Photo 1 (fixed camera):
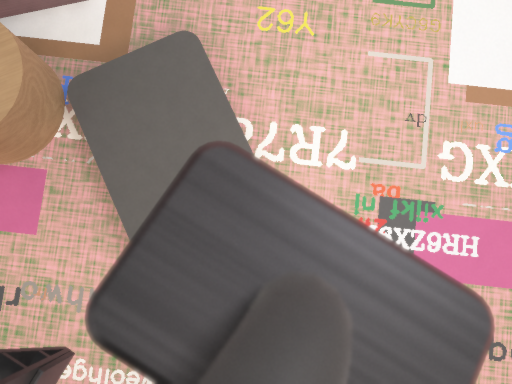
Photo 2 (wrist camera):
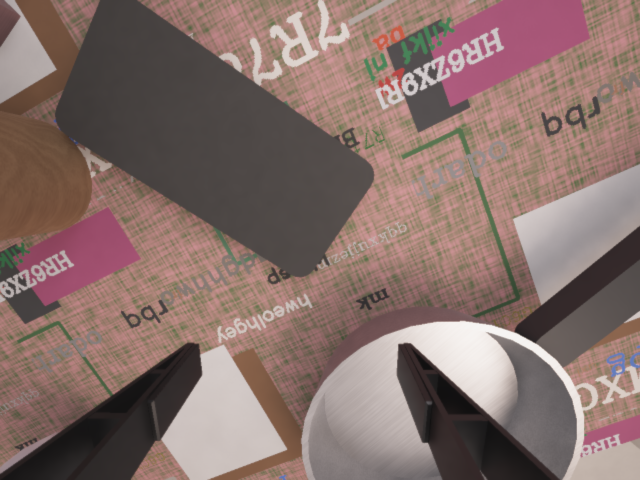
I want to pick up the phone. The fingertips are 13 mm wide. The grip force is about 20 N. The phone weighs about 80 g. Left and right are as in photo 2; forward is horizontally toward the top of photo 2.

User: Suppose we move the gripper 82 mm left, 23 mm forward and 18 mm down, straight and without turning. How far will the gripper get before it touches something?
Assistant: All the way

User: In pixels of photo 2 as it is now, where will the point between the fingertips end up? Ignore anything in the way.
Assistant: [109, 281]
